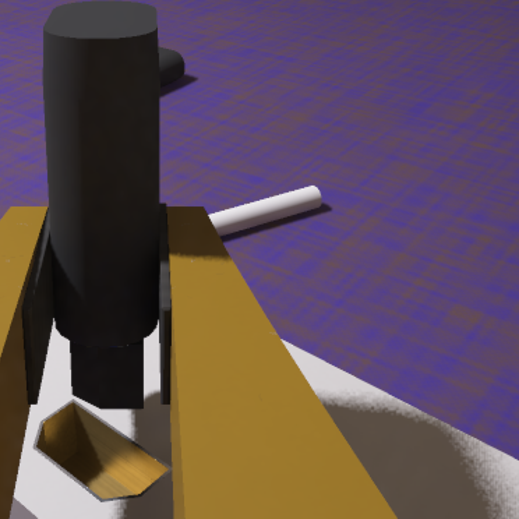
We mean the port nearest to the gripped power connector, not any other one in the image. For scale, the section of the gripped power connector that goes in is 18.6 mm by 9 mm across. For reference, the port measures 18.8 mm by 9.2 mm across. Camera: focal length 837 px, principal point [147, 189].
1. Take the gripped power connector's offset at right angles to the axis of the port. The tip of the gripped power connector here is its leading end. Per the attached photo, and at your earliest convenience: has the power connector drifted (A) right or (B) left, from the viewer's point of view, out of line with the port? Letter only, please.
A
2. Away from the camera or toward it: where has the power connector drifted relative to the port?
Away from it
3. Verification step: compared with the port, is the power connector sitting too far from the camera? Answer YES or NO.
YES
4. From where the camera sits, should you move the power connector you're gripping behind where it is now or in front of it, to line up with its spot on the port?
In front
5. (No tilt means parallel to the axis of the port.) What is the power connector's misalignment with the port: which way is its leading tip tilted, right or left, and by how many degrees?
Left, 2 degrees
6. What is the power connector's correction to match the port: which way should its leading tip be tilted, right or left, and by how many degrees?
Right, 2 degrees
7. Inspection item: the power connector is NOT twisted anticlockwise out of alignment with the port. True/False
True
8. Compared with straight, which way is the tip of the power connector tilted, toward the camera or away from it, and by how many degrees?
Toward the camera, 5°
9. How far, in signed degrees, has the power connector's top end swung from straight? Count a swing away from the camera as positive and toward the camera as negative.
+5°
